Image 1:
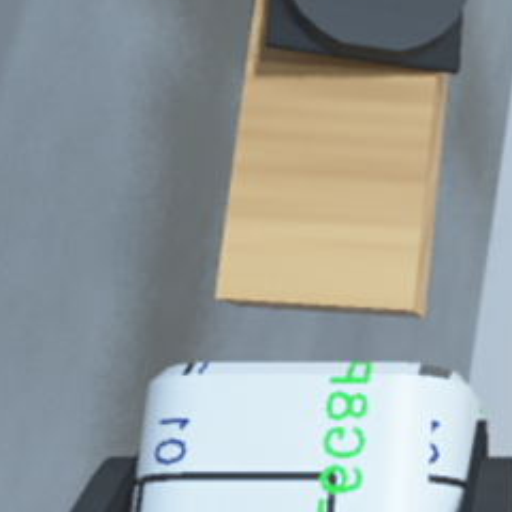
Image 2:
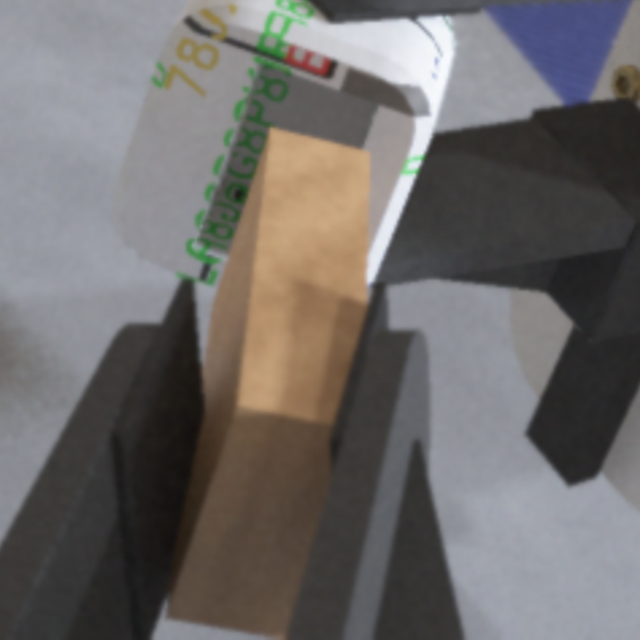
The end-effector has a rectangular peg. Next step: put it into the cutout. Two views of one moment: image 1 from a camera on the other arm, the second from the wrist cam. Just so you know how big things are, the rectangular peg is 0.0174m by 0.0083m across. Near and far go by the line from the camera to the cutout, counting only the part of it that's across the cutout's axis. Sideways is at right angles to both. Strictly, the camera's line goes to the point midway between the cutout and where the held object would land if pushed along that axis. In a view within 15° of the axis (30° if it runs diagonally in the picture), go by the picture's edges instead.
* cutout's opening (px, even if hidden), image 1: [324, 383]
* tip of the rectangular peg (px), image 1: [323, 308]
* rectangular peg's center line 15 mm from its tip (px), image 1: [341, 145]
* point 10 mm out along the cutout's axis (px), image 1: [333, 275]
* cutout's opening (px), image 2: [284, 177]
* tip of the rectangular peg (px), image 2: [290, 228]
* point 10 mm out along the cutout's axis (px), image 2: [258, 242]
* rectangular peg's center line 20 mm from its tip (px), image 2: [277, 378]
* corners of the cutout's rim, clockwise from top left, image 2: [259, 61], [379, 104], [308, 288], [192, 248]
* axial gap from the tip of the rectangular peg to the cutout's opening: 6 mm
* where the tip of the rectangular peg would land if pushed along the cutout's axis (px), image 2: [305, 188]
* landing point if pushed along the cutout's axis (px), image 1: [316, 379]
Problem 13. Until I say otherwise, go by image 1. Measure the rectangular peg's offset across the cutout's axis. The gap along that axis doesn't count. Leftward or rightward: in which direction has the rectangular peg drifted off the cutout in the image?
Leftward
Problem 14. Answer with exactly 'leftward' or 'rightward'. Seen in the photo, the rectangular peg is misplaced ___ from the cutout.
leftward
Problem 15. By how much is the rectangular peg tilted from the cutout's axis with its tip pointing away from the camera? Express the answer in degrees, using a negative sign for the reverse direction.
+9.1
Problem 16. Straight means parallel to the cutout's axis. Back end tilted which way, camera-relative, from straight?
Toward the camera.
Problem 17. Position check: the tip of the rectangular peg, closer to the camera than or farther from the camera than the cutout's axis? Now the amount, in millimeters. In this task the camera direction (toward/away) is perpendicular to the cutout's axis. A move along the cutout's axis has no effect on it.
2 mm closer
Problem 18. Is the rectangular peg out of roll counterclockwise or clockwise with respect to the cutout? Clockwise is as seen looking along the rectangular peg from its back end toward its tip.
counterclockwise
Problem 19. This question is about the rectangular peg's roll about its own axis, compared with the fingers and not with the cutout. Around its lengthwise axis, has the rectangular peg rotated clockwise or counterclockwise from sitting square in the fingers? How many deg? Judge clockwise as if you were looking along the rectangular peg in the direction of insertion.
19.5 degrees clockwise
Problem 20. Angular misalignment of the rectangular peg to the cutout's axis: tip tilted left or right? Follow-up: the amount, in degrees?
1.5 degrees left
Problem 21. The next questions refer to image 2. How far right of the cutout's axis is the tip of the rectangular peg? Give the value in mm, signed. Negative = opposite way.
+2
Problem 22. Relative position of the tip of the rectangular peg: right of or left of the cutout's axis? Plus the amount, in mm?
2 mm right
